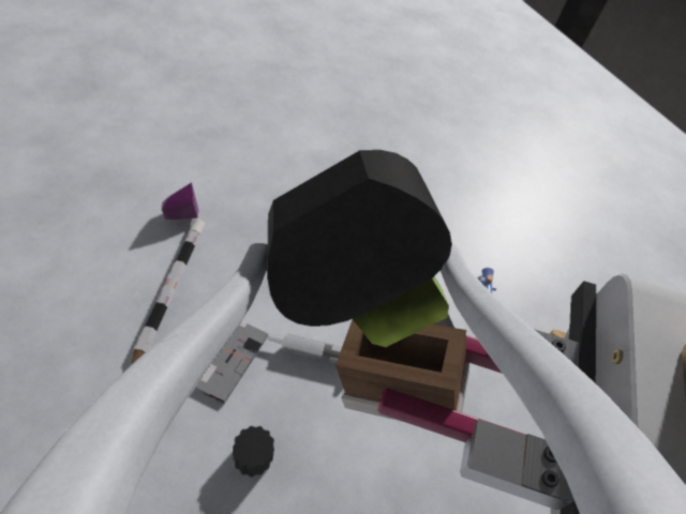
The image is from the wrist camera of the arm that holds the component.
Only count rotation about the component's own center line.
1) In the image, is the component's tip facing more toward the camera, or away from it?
Away
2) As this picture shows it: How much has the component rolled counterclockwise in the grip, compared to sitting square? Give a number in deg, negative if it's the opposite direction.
9
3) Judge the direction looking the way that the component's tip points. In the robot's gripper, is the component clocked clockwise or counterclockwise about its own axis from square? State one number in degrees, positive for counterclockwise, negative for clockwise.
9
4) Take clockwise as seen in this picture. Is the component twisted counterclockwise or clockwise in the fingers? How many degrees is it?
Counterclockwise, 9°
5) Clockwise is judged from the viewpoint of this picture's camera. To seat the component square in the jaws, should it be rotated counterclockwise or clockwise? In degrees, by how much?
Clockwise, 9°
